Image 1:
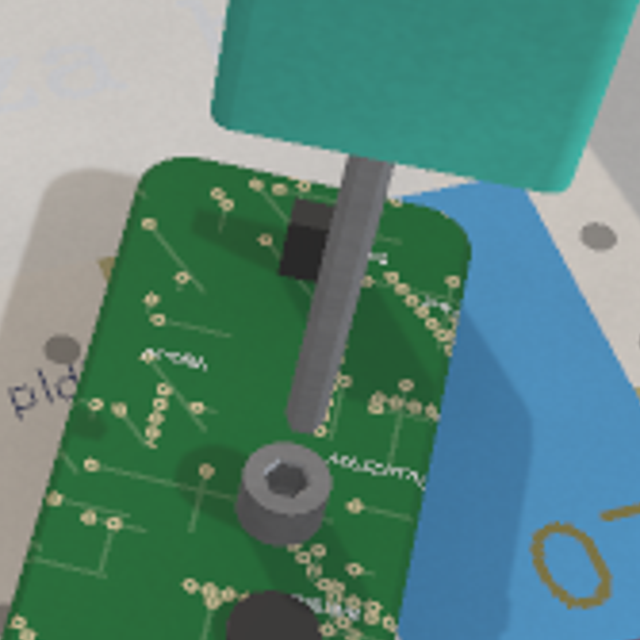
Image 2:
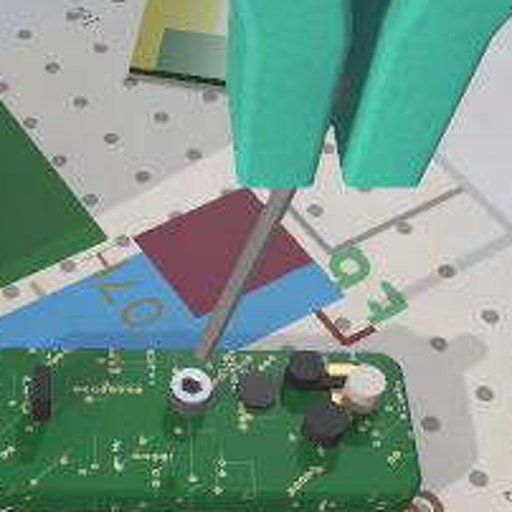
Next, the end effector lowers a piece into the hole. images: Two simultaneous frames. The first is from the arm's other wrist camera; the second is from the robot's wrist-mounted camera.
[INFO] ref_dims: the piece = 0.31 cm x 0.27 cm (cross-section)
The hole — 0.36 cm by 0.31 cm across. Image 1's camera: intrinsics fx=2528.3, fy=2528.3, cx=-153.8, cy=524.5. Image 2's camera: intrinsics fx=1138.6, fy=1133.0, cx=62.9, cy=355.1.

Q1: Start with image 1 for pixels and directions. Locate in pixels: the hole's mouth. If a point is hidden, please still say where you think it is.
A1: (287, 478)

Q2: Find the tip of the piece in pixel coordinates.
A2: (304, 418)

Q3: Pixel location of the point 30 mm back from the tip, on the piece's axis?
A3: (355, 218)

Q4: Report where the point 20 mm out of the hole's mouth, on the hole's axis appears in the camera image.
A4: (326, 325)

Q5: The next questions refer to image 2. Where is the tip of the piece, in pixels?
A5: (202, 354)

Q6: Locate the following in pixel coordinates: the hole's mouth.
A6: (191, 385)

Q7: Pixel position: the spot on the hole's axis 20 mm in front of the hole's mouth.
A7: (203, 319)

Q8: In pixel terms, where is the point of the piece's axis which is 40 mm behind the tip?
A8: (279, 199)

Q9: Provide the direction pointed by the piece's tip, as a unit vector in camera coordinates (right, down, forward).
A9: [-0.17, 0.54, 0.82]

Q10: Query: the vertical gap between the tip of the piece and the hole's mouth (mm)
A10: 9 mm

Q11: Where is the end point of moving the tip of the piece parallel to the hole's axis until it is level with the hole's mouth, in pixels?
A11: (196, 384)

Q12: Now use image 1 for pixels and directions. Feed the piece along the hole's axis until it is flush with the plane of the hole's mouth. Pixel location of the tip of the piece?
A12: (286, 487)

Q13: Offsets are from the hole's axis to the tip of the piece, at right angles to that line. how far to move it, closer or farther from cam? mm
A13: farther, 1 mm

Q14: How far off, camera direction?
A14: 1 mm too close to the camera.

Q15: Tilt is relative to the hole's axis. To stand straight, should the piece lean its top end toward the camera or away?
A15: away

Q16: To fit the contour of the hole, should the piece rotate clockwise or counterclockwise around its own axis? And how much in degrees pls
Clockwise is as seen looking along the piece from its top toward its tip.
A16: Hard to tell from this view: probably between 11° clockwise and 19° counterclockwise. I'd look again from closer, or from another side.
